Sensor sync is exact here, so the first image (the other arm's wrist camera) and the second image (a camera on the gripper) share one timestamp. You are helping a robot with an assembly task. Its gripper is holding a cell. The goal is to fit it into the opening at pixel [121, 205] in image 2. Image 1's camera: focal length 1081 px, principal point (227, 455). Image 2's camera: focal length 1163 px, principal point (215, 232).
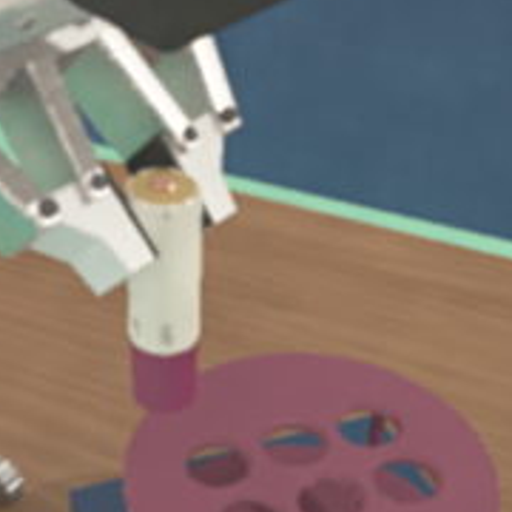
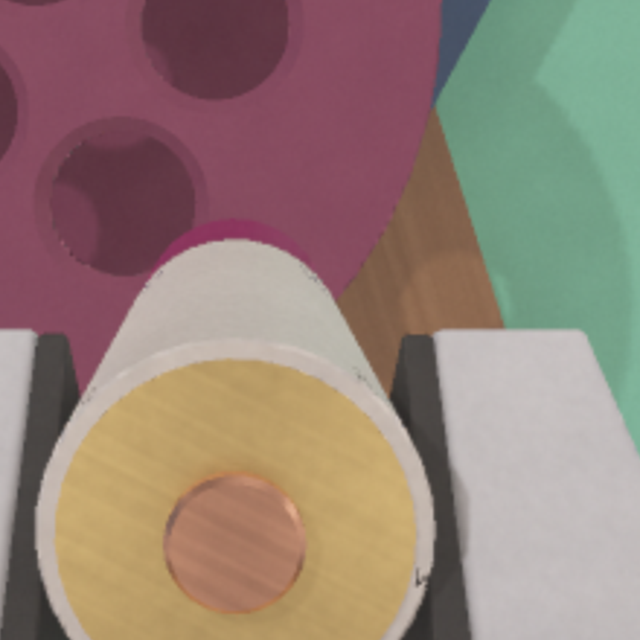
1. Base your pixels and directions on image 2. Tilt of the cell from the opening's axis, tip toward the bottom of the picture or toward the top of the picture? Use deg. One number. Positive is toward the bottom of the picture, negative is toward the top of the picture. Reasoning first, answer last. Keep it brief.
Tip at (234, 308)
50 mm back along its center line: (234, 445)
If it were straight, that would be at (234, 445)
The difference has a component of 0.0 px toward the top of the picture
At about 16.77 px/mm, that's 0.0 / 16.77 = 0.0 mm
Its back end leans asin(0.0 / 50) = 0° that way
Answer: 0
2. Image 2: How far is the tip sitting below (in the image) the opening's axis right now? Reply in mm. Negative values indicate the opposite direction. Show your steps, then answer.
Tip at (234, 308), opening at (121, 205)
Gap along the axis ≈ 32.1 mm
Pushed straight in, it lands at (234, 268)
Its miss has a component of 63.1 px toward the bottom of the picture
Scale that way ≈ 7.75 px/mm
Offset = 63.1 / 7.75 = 8.1 mm
Answer: 8.1
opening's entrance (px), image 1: (217, 461)
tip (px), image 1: (164, 392)
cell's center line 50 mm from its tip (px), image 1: (163, 240)
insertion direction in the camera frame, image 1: [-0.04, 0.72, 0.70]
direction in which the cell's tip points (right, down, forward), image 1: [-0.04, 0.72, 0.70]
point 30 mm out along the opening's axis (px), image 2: (92, 226)
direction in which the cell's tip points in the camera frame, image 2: [0.02, -0.10, 1.00]
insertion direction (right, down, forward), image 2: [0.02, -0.10, 1.00]
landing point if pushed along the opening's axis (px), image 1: (165, 473)
